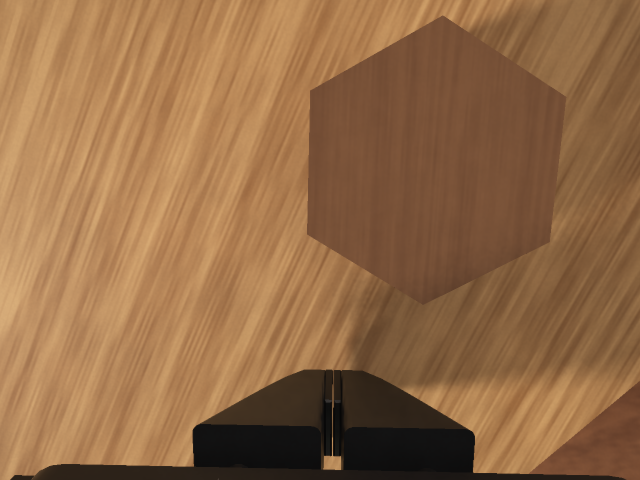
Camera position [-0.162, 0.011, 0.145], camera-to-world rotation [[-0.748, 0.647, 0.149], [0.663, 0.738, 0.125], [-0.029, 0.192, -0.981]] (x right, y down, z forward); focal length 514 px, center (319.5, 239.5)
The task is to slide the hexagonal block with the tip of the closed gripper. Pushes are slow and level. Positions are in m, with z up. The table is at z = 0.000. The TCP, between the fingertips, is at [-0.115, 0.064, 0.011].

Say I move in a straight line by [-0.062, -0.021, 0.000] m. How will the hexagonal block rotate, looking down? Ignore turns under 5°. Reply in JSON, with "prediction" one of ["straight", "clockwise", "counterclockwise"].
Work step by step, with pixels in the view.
The push goes from [333, 394] to [458, 194].
In the view, it goes mostly up.
The center of mass is at [416, 163]. Projected to the push's height, it's at [410, 161].
The push's line passes right of the center of mass.
Pushing up, right of the center of mass, turns it counterclockwise.
Answer: {"prediction": "counterclockwise"}

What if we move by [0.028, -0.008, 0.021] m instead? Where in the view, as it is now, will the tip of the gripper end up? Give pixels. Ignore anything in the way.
[226, 479]
